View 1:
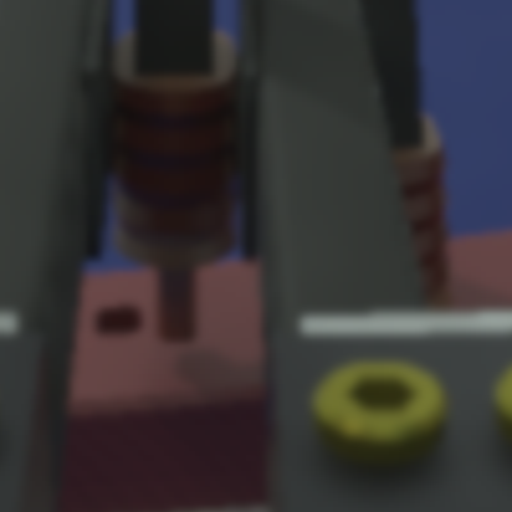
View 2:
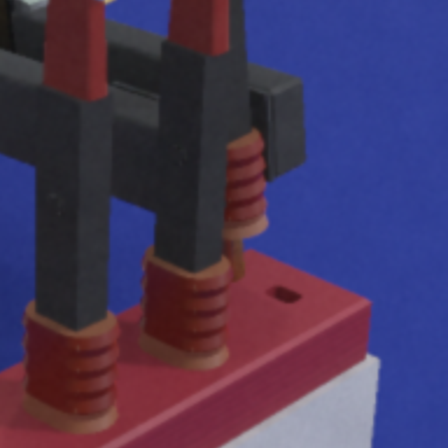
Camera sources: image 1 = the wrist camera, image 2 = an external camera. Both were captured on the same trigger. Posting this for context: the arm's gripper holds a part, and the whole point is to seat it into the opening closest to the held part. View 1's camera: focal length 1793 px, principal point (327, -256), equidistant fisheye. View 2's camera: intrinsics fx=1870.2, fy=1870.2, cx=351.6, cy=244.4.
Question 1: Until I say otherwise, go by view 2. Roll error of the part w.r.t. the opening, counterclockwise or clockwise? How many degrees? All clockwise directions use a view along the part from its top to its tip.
Clockwise, 3.3°
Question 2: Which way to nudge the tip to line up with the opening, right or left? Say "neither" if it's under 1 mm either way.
Right
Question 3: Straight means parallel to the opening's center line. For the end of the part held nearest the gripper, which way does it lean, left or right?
left
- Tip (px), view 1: (177, 327)
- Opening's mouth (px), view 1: (118, 320)
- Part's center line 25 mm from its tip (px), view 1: (174, 54)
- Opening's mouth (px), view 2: (283, 294)
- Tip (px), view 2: (228, 275)
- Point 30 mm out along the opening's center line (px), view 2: (296, 122)
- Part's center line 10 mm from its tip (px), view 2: (225, 219)
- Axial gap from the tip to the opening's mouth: 3 mm
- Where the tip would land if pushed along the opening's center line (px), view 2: (228, 289)
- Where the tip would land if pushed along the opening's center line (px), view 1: (180, 353)
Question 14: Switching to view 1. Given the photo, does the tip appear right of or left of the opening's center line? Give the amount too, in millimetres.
Right, 5 mm
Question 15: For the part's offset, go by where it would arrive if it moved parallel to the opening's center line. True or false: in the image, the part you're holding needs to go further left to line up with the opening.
True
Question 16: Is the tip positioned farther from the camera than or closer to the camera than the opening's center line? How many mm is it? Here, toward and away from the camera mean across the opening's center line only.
Closer, 7 mm
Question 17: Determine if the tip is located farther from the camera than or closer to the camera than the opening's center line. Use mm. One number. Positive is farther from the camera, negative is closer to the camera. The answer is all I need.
-7
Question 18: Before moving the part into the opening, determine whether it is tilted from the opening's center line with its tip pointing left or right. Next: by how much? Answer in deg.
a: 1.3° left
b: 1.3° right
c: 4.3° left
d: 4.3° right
c
